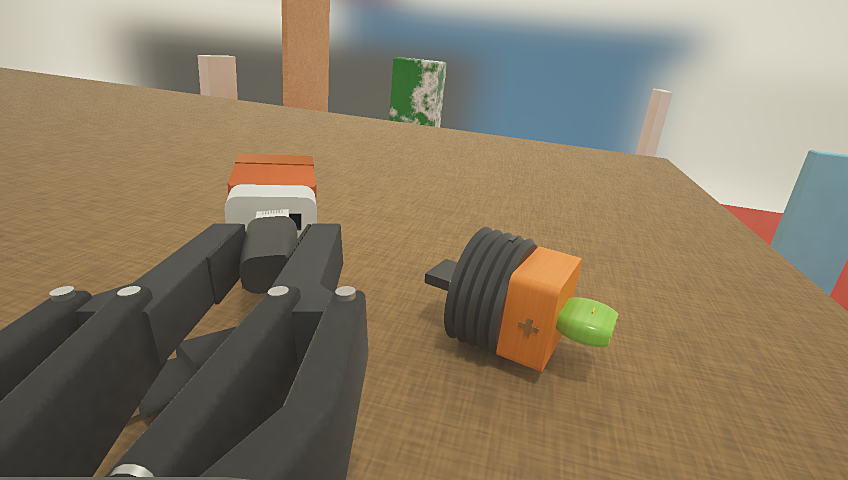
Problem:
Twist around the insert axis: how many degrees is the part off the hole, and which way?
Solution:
5°, counterclockwise
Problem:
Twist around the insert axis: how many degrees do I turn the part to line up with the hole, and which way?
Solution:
5°, clockwise
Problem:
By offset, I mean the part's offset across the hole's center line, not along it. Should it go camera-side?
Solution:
No.
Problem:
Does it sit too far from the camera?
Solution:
No.
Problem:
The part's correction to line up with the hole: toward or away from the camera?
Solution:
Away
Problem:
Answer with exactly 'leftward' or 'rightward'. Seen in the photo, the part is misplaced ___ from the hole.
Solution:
leftward
